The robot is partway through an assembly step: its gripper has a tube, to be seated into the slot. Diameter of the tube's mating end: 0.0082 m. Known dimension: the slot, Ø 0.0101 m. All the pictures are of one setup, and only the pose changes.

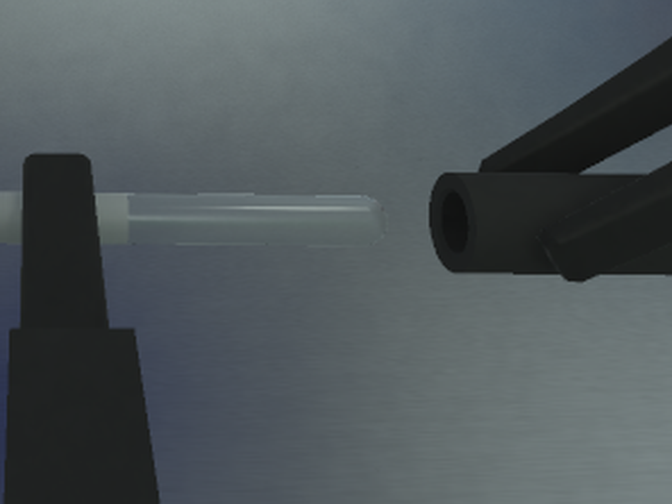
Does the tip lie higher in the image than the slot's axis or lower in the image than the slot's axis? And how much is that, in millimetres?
higher, 0.1 mm

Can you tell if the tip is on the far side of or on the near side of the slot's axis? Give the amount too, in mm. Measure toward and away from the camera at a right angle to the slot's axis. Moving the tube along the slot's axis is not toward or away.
far side, 0.2 mm

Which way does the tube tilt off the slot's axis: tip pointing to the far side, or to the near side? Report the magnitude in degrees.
far side, 0.1°

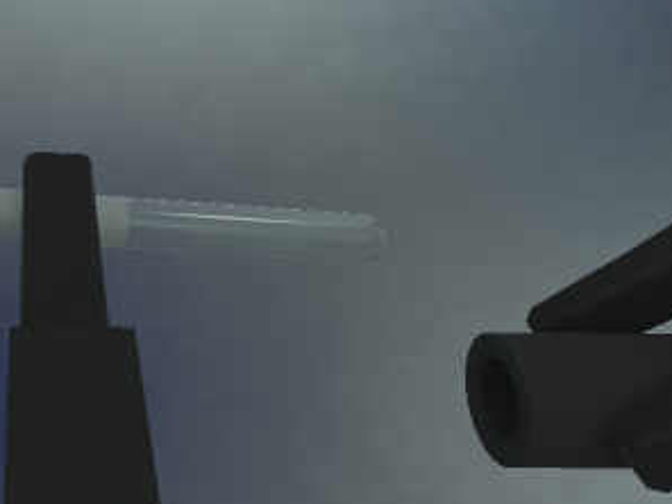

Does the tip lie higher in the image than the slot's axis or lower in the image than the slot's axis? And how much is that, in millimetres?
higher, 22.1 mm

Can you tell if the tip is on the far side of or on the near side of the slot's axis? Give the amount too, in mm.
far side, 26.2 mm

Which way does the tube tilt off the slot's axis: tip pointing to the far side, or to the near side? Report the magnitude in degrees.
far side, 1.8°

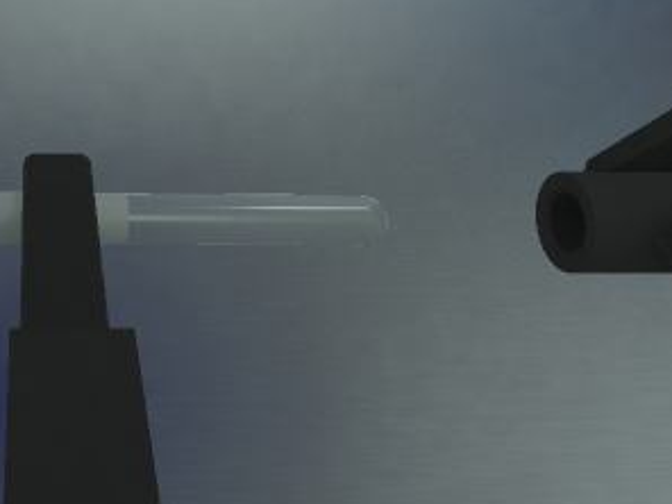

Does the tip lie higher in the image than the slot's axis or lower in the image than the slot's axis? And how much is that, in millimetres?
0.0 mm

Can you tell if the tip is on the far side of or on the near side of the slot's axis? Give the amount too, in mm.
0.0 mm

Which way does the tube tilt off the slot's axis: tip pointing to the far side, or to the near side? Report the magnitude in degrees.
0.0°

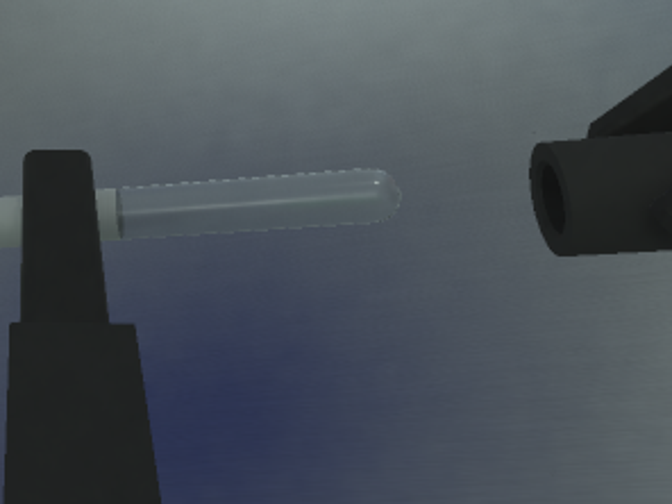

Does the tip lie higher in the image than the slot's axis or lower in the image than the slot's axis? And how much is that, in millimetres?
higher, 2.4 mm

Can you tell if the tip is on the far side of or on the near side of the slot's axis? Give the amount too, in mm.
far side, 1.5 mm

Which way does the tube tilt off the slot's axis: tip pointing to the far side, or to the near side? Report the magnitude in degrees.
0.0°

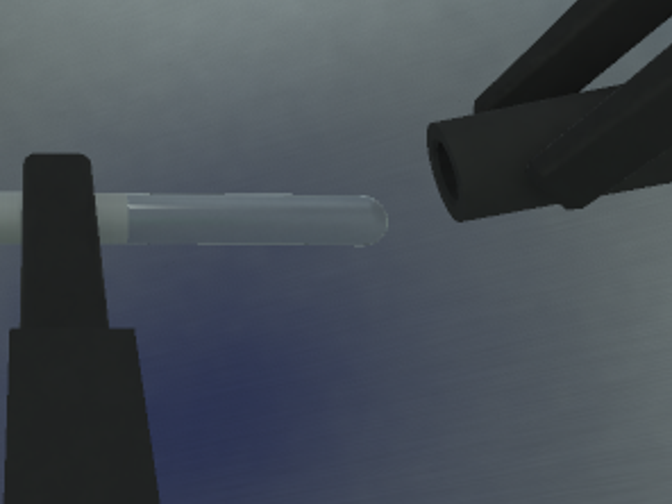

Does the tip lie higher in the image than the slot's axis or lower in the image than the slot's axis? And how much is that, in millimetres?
lower, 5.8 mm

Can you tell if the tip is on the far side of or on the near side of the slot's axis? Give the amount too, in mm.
far side, 1.2 mm

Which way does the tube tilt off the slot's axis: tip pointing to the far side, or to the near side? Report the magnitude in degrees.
far side, 12.3°

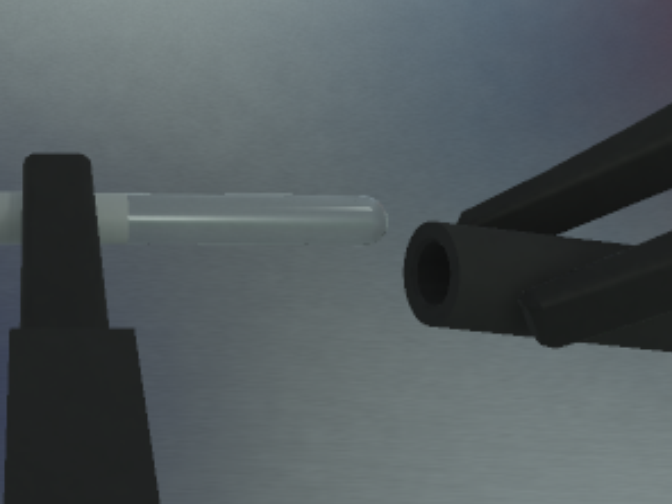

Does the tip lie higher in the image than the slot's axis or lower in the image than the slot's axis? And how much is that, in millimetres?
higher, 7.6 mm

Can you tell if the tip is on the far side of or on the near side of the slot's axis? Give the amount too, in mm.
far side, 3.8 mm

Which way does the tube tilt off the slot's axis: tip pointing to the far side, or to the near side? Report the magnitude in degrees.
near side, 5.9°

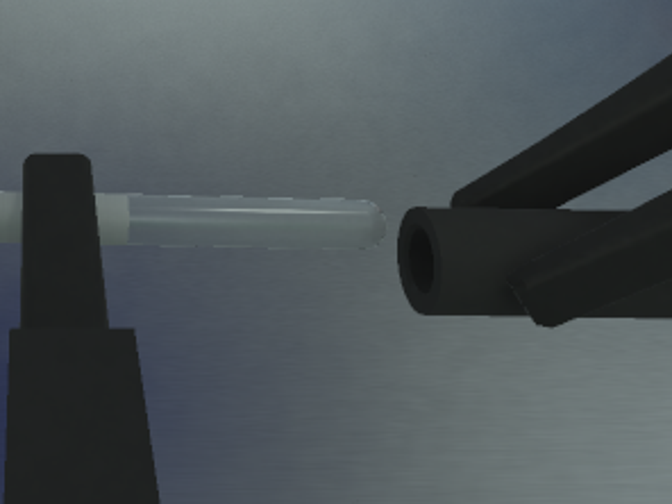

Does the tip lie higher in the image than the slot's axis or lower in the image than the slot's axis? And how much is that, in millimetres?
higher, 5.5 mm

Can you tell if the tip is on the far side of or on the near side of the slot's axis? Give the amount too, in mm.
far side, 7.0 mm

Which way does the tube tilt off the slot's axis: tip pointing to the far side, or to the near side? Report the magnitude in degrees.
far side, 1.5°

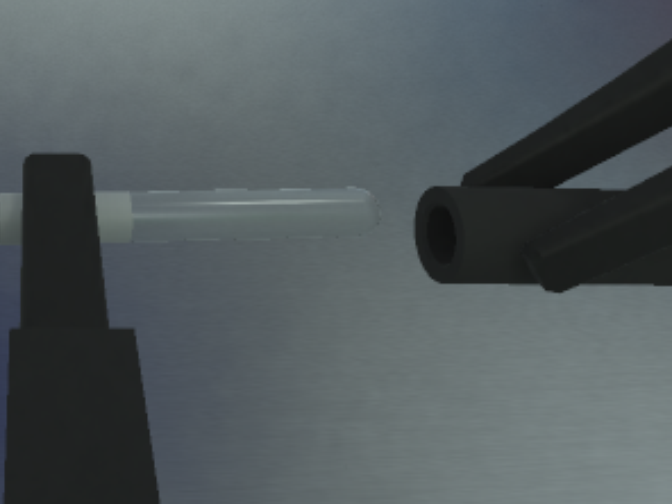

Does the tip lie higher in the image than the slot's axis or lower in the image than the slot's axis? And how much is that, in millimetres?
higher, 3.7 mm

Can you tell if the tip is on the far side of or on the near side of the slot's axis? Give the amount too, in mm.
near side, 2.5 mm
